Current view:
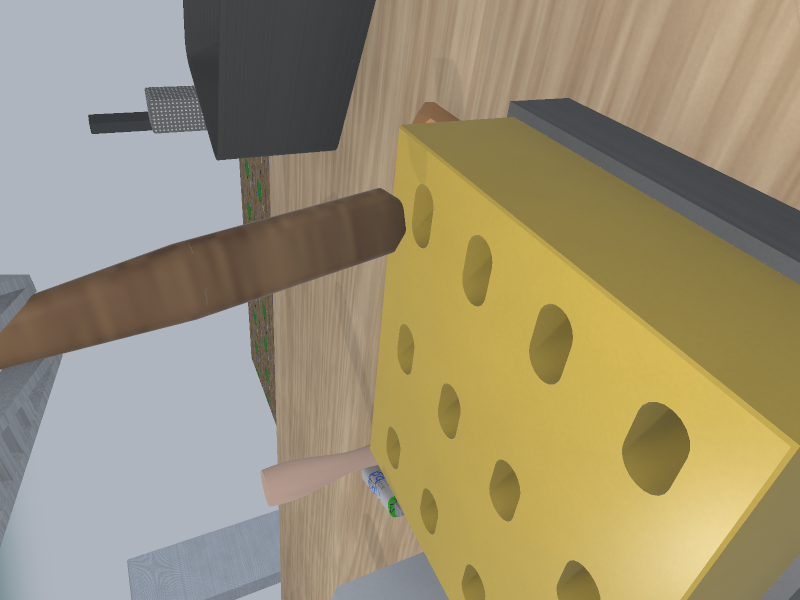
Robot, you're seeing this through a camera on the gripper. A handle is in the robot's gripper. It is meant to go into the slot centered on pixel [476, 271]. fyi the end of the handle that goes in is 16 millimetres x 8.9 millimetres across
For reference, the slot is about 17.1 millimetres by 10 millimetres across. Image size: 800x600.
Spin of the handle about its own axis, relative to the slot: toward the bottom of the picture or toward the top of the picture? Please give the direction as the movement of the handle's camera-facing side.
up
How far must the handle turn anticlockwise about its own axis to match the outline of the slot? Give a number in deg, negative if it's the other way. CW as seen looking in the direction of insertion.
-15.7
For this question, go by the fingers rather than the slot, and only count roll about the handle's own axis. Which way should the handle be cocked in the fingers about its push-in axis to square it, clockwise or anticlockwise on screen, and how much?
clockwise, 11.4°
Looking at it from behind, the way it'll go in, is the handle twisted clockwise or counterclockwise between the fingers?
counterclockwise
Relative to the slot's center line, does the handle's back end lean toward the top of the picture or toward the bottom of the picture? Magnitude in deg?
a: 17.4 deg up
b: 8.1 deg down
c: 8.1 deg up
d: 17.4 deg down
b
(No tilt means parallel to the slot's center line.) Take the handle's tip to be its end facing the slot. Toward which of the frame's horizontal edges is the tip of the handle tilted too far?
Toward the top edge
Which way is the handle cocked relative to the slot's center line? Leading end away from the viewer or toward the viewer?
away
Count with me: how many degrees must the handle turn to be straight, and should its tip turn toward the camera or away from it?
6.6 degrees, toward the camera.
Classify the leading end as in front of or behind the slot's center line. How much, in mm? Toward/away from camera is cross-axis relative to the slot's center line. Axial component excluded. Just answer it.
18.0 mm behind
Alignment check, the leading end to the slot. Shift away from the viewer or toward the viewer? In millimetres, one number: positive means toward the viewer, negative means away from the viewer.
+18.0
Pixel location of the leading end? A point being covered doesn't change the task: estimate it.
(398, 216)
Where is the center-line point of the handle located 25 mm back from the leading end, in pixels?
(305, 245)
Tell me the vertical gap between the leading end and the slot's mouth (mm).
8.4
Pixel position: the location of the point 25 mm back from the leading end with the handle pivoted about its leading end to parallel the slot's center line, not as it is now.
(298, 230)
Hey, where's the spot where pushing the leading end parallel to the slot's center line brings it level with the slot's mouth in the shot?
(429, 212)
